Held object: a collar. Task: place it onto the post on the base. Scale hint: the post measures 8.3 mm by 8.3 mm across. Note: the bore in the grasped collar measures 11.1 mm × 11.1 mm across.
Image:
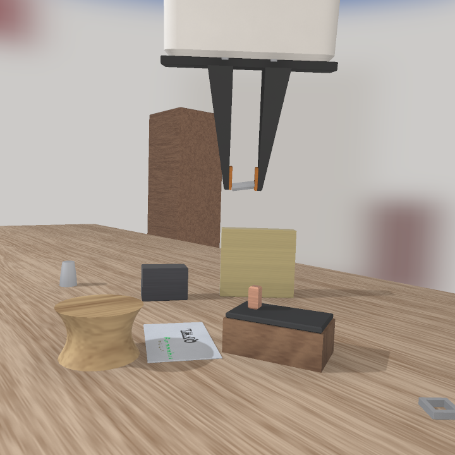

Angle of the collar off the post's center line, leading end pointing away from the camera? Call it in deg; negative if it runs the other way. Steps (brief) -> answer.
If it were straight, the collar would be seen about 91° from end-on
It's seen about 96° from end-on
Its top leans 96 - 91 = 5° away from the camera, so its leading end points towards the camera
So: -5

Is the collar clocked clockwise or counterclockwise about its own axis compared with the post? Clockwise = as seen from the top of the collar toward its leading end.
counterclockwise

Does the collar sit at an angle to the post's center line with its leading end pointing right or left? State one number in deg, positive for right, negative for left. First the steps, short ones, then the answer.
Leading end at (243,188)
10 mm back along its center line: (241,176)
If it were straight, that would be at (243,175)
The difference has a component of 2.0 px left
At about 1.28 px/mm, that's 2.0 / 1.28 = 1.6 mm
Its top leans asin(1.6 / 10) = 9° that way, so its leading end points right
So: 9

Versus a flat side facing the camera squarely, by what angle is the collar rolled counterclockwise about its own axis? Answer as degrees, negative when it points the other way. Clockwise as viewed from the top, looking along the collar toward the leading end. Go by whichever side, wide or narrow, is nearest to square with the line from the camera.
3

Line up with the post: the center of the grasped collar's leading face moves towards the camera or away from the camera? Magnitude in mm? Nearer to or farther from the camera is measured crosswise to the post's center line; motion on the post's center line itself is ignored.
Can't tell exactly from this view: probably between 14.0 mm towards and 2.0 mm away. A closer look or another angle would help.
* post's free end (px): (255,286)
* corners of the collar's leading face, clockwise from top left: (232,188), (254,186), (253,188), (232,191)
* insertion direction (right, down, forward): [-0.03, 1.00, 0.08]
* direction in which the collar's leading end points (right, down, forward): [0.12, 0.99, -0.02]
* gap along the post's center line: 76.4 mm
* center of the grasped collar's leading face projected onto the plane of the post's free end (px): (239,284)
